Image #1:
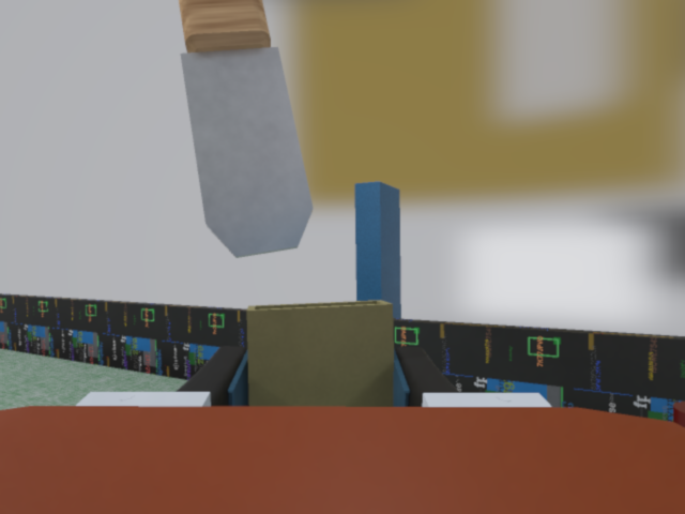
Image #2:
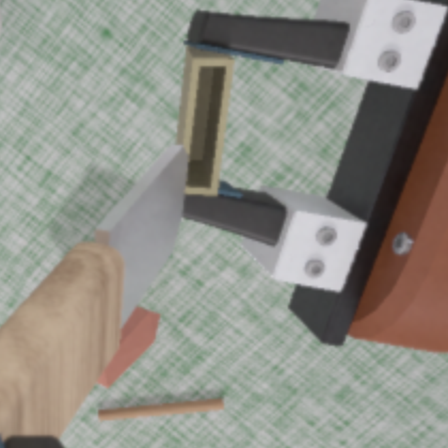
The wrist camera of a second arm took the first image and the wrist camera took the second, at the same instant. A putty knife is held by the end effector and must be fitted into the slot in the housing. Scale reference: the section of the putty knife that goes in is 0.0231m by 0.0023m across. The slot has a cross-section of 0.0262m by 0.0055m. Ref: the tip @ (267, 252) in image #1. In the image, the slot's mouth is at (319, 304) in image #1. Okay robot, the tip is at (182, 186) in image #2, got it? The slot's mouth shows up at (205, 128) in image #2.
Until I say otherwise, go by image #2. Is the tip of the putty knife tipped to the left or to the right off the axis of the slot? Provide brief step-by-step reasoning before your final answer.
Tip at (182, 186)
50 mm back along its center line: (101, 292)
If it were straight, that would be at (195, 261)
The difference has a component of 90.2 px to the left
At about 6.52 px/mm, that's 90.2 / 6.52 = 13.8 mm
Its rear end leans asin(13.8 / 50) = 16° that way, so its tip points to the right
So: Right
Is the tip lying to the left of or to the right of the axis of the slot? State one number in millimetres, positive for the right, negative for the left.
-4.2
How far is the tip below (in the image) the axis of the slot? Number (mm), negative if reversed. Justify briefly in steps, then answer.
Tip at (182, 186), slot at (205, 128)
Gap along the axis ≈ 11.2 mm
Pushed straight in, it lands at (180, 174)
Its miss has a component of 47.0 px toward the bottom of the picture
Scale that way ≈ 4.57 px/mm
Offset = 47.0 / 4.57 = 10.3 mm
So: +10.3
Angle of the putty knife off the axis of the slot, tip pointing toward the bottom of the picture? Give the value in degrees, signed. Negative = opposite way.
-8
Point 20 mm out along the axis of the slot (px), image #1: (316, 208)
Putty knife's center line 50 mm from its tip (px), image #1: (231, 57)
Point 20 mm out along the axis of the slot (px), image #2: (212, 145)
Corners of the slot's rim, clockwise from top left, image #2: (199, 65), (226, 66), (210, 188), (185, 186)
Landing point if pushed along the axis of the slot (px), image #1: (268, 304)
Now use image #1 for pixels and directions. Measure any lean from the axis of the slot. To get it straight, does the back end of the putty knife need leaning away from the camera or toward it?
Toward the camera
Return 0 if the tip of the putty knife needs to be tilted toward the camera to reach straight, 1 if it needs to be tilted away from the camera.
1
